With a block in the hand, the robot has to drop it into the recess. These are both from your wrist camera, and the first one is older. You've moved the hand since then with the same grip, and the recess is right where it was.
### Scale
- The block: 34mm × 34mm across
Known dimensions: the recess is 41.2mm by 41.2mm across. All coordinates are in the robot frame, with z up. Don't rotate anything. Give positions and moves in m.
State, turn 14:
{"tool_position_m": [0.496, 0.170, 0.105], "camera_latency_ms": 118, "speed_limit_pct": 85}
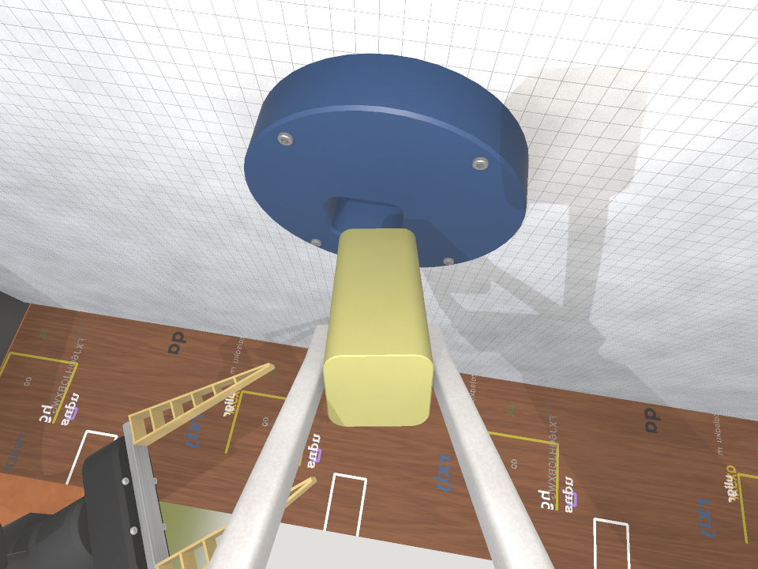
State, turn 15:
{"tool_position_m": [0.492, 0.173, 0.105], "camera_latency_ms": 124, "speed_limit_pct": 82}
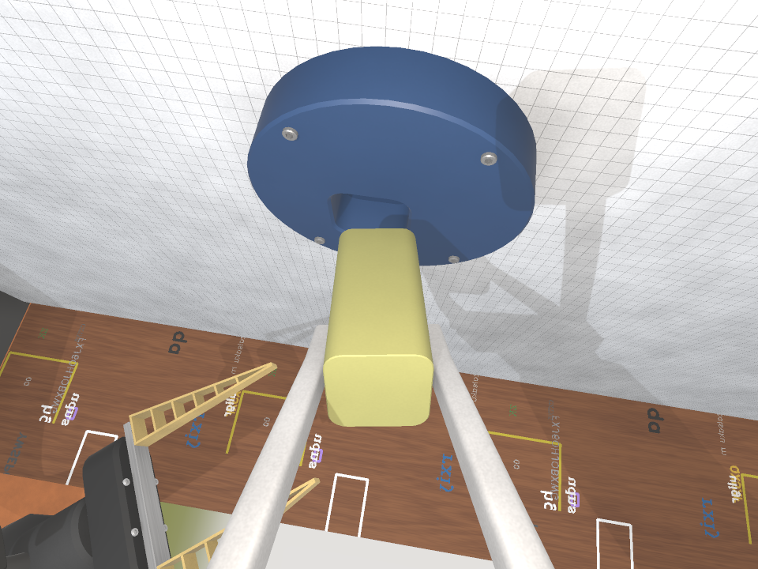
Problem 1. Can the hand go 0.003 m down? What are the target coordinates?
[0.492, 0.173, 0.102]
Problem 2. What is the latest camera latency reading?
124 ms
